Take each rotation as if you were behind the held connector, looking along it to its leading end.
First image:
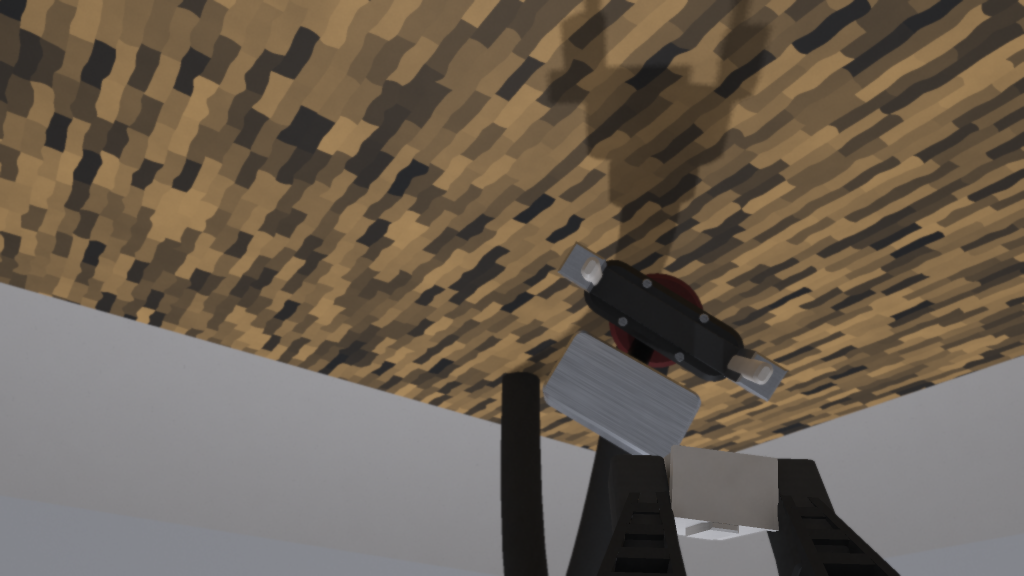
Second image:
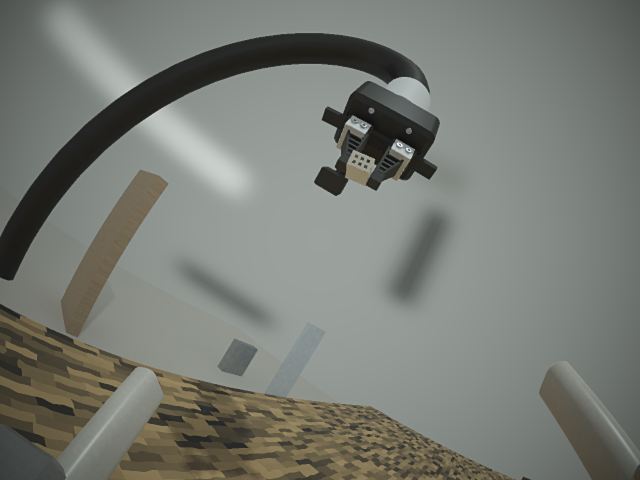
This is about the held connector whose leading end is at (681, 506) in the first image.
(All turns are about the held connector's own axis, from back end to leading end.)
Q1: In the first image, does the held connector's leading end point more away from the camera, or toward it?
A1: Away
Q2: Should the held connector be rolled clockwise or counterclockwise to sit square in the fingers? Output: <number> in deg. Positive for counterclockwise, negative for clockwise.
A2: 5
